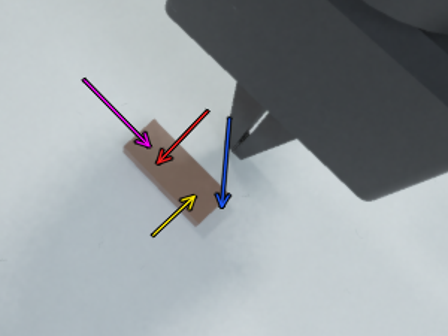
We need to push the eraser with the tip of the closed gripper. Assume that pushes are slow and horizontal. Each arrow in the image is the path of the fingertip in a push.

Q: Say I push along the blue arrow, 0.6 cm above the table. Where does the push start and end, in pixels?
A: From [229, 118] to [221, 206]

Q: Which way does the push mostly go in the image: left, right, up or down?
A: down

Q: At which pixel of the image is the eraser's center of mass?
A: [174, 172]

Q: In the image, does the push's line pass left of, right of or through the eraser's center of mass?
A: Right of it

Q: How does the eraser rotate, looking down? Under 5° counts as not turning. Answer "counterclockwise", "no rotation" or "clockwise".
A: clockwise
